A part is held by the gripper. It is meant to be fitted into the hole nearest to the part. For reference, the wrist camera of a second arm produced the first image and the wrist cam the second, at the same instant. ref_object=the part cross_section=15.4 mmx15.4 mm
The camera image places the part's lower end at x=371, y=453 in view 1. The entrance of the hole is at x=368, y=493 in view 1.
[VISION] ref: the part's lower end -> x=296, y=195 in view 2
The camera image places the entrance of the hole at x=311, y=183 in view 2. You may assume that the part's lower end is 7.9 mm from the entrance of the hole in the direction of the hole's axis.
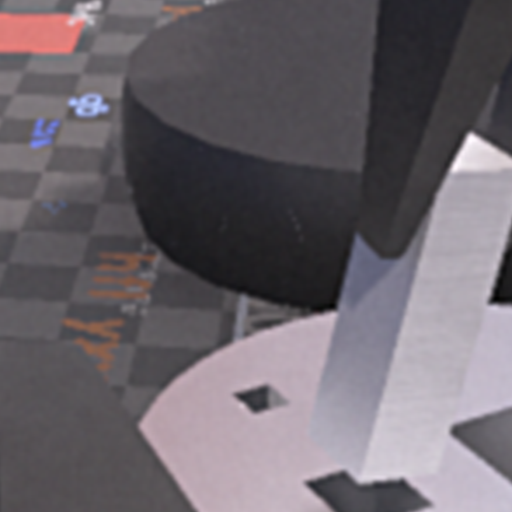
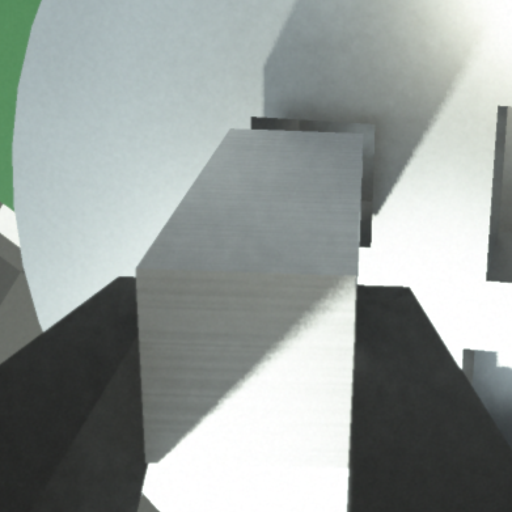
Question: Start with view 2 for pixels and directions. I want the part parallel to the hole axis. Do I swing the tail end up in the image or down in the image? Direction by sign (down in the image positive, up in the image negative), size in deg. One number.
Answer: -1

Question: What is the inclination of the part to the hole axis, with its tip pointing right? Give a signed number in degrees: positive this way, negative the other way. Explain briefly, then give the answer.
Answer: Tip at x=296, y=195
50 mm back along its center line: x=250, y=359
If it were straight, that would be at x=134, y=341
The difference has a component of 112.3 px right
At about 12.77 px/mm, that's 112.3 / 12.77 = 8.8 mm
Its tail end leans asin(8.8 / 50) = 10° that way, so its tip points left
So: -10

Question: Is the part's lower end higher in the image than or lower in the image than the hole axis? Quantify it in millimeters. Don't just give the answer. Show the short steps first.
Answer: Tip at x=296, y=195, hole at x=311, y=183
Gap along the axis ≈ 7.9 mm
Pushed straight in, it lands at x=311, y=182
Its miss has a component of 1.1 px up in the image
Scale that way ≈ 7.84 px/mm
Offset = 1.1 / 7.84 = 0.1 mm
So: 0.1 mm higher
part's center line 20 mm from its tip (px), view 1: x=401, y=344
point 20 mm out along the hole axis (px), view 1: x=377, y=390
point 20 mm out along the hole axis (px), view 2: x=269, y=221
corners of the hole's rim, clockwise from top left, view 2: x=250, y=116, x=375, y=124, x=371, y=248, x=252, y=238
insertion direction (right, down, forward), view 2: [0.16, -0.35, 0.93]
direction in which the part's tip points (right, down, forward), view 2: [-0.02, -0.37, 0.93]
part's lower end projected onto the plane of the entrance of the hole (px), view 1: x=367, y=493

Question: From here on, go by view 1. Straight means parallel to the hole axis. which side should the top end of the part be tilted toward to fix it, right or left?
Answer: left

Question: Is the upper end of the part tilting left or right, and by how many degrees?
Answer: Right, 9 degrees
